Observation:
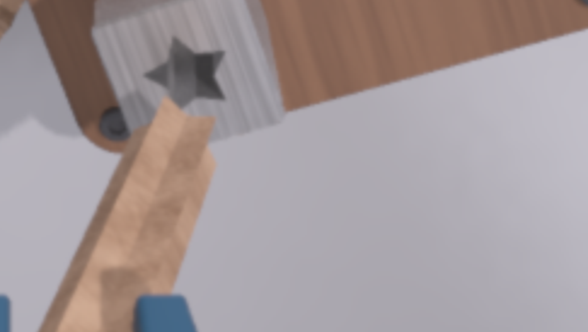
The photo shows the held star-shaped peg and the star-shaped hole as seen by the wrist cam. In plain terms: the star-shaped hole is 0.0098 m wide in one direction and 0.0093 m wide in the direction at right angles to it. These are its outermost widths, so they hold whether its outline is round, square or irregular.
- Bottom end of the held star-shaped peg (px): [179, 134]
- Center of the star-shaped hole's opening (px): [188, 75]
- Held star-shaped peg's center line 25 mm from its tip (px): [119, 281]
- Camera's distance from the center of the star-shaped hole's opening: 14.2 cm
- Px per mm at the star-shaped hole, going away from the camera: 8.2
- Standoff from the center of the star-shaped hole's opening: 6.8 mm
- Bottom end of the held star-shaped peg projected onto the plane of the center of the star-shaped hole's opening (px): [179, 105]
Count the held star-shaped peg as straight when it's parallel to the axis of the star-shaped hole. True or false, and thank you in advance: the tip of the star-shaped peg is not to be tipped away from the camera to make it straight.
False
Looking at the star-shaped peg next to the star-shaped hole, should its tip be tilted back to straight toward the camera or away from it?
Its tip should be tilted back away from the camera.
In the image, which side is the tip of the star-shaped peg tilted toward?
Right
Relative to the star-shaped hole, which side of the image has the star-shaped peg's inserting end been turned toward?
Right
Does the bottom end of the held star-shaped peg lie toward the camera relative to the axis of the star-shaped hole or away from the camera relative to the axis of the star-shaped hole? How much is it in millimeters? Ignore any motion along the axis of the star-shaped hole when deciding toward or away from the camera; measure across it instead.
Away, 3.7 mm
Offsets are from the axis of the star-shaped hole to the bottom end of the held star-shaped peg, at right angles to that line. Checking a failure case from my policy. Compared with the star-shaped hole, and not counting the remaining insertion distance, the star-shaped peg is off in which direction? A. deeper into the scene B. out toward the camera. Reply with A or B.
A
